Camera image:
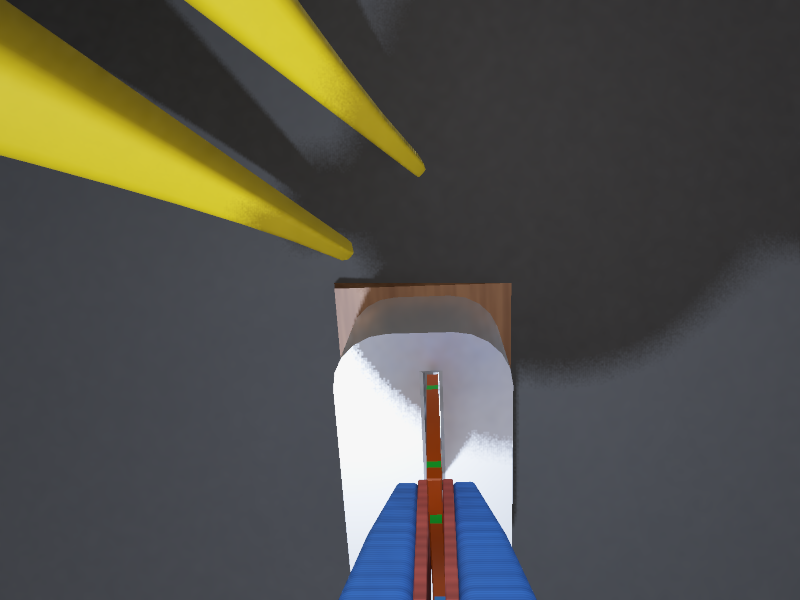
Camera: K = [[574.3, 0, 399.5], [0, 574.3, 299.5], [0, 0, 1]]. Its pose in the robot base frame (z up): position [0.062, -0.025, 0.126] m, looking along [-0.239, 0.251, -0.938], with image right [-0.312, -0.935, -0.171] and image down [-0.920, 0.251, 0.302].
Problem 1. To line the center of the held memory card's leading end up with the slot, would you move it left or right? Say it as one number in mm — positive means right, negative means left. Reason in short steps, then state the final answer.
Leading end at (434, 428), slot at (432, 431)
Gap along the axis ≈ 1.4 mm
Pushed straight in, it lands at (434, 425)
Its miss has a component of 2.0 px right
Scale that way ≈ 5.02 px/mm
Offset = 2.0 / 5.02 = 0.4 mm
Answer: -0.4
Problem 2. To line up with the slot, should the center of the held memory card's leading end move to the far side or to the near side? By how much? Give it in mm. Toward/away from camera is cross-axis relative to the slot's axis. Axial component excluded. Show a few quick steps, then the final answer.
Leading end at (434, 428), slot at (432, 431)
Gap along the axis ≈ 1.4 mm
Pushed straight in, it lands at (434, 425)
Its miss has a component of 6.1 px to the near side
Scale that way ≈ 4.44 px/mm
Offset = 6.1 / 4.44 = 1.4 mm
Answer: far side, 1.4 mm
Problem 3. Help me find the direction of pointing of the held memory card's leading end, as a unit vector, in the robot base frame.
[0.07, 0.11, -0.99]
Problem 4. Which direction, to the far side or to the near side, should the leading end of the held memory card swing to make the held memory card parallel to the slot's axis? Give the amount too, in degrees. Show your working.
Leading end at (434, 428)
30 mm back along its center line: (437, 539)
If it were straight, that would be at (435, 533)
The difference has a component of 5.7 px to the far side
At about 5.64 px/mm, that's 5.7 / 5.64 = 1.0 mm
Its back end leans asin(1.0 / 30) = 2° that way, so its leading end points to the near side
Answer: far side, 2°
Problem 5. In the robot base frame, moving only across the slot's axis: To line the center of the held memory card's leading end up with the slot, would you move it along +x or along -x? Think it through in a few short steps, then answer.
Move right ≈ -0.4 mm, along [-0.30, -0.95, -0.12]
Move to the far side ≈ 1.4 mm, along [-0.95, 0.30, 0.00]
x: -0.4 × -0.3 + 1.4 × -0.95 = -1.2 mm
Answer: -x
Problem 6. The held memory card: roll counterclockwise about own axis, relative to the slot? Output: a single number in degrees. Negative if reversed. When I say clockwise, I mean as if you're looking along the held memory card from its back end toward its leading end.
1
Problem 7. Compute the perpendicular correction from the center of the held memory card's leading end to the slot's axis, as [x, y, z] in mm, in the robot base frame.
[-1.2, 0.8, 0.1]
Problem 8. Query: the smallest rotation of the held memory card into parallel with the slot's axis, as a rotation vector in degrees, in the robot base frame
[0, 2, 0]
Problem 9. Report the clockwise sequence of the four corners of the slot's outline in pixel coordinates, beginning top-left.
(422, 374), (438, 373), (442, 484), (427, 484)
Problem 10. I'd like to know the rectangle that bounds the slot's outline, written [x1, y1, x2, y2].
[422, 373, 442, 484]
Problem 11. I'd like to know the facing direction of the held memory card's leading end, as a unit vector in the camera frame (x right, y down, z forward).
[0.05, -0.33, 0.94]
